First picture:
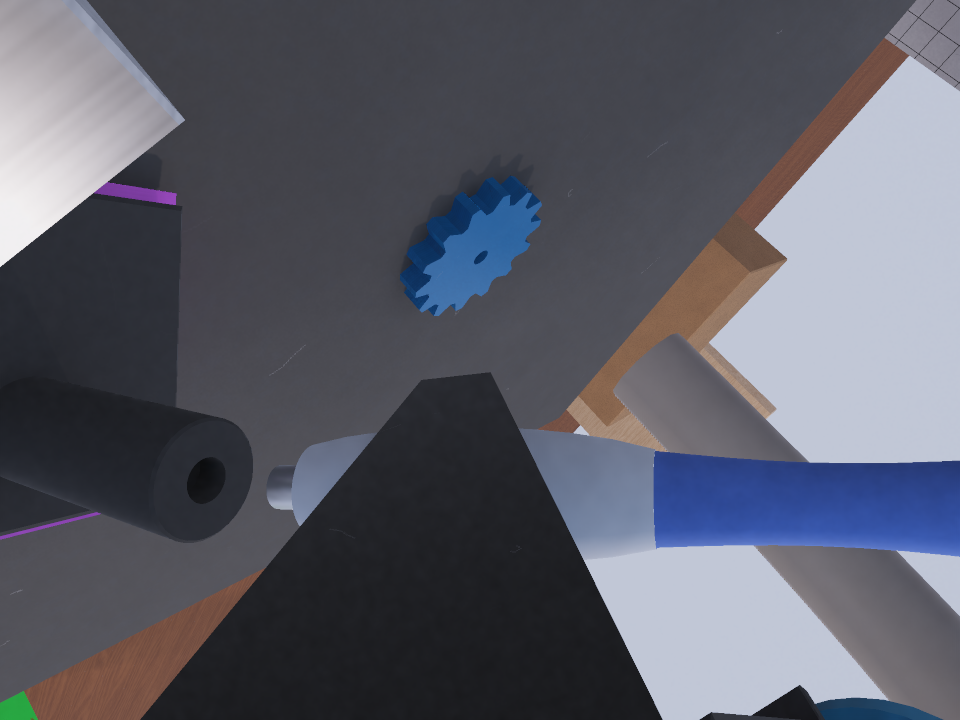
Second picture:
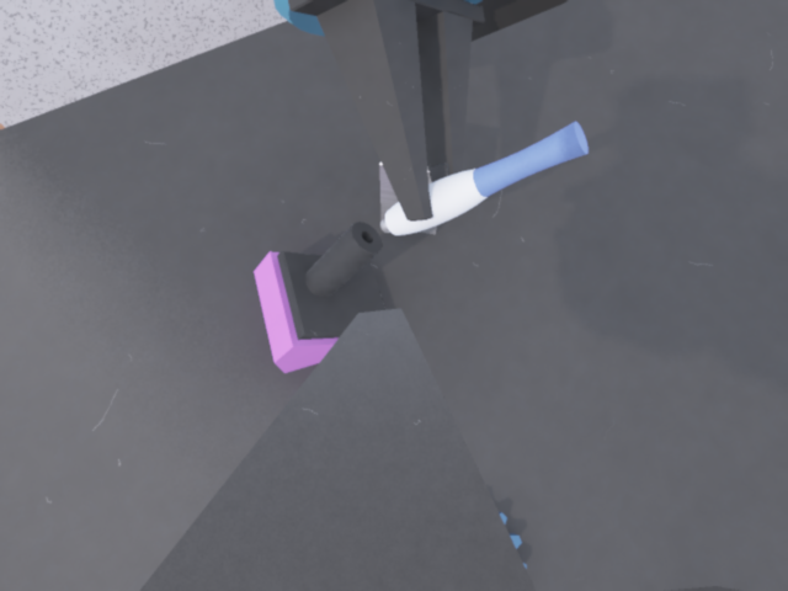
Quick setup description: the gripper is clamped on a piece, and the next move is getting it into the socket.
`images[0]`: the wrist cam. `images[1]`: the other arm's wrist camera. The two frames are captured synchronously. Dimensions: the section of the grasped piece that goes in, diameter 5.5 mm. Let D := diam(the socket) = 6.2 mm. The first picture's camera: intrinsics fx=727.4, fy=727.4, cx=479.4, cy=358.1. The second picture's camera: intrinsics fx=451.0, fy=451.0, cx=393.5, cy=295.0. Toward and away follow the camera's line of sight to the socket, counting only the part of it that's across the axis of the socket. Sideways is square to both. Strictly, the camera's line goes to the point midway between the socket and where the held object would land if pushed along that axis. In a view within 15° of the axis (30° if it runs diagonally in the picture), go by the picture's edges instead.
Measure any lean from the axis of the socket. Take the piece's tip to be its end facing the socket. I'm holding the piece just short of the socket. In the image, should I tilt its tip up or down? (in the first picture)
Up
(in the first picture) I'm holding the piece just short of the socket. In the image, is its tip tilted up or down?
Down
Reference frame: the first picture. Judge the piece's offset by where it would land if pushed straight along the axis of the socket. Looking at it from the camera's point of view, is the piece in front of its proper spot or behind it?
behind
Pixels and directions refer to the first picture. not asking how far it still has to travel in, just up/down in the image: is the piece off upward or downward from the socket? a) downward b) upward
b
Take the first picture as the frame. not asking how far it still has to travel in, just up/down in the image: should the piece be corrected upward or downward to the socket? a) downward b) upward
a
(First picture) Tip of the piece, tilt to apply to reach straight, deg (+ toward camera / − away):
-10°
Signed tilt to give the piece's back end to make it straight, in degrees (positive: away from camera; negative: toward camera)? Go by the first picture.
-10°
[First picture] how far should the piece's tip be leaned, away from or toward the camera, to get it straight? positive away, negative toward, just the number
+10°
